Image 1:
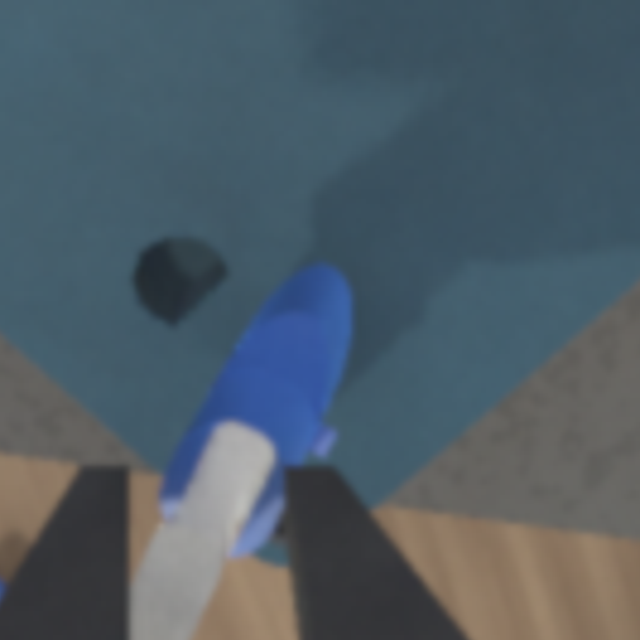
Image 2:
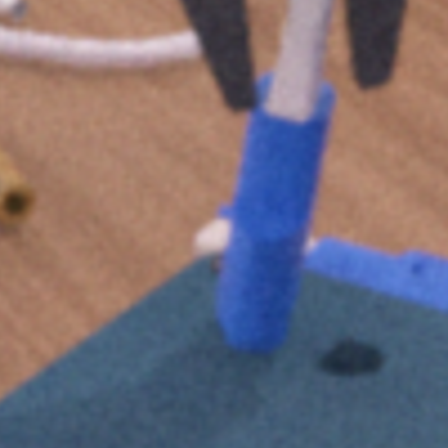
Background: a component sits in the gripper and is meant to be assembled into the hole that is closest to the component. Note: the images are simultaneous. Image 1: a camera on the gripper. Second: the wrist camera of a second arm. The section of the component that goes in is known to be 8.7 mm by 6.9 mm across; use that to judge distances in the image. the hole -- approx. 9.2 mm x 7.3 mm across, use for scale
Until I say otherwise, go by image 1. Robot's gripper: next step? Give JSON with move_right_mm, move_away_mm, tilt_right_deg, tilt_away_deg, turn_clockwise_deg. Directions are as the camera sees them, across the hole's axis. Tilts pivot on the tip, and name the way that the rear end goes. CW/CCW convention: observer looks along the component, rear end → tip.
{"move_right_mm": -11.5, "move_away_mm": -5.1, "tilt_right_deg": 9, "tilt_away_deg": 7, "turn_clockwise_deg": 21}
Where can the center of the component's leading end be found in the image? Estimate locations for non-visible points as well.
[294, 352]
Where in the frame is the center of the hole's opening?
[181, 282]
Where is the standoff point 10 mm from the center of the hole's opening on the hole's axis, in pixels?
[171, 330]
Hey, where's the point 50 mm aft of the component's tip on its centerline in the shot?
[179, 575]
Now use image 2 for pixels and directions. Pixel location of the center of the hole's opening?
[348, 356]
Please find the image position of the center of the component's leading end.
[250, 331]
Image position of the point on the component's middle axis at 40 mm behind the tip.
[303, 50]
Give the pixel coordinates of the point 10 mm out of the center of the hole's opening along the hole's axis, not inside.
[349, 282]
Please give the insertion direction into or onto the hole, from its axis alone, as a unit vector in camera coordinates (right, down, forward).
[0.02, 0.96, 0.28]
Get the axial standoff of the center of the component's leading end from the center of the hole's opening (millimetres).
1.0 mm
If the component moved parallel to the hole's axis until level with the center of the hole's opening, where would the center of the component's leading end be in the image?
[250, 338]
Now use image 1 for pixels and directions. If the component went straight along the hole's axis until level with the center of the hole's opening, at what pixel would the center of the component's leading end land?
[294, 348]
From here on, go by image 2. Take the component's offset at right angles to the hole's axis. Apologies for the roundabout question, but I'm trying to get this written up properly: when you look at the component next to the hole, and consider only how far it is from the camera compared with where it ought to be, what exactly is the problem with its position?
It's too far from the camera
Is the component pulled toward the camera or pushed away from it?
pushed
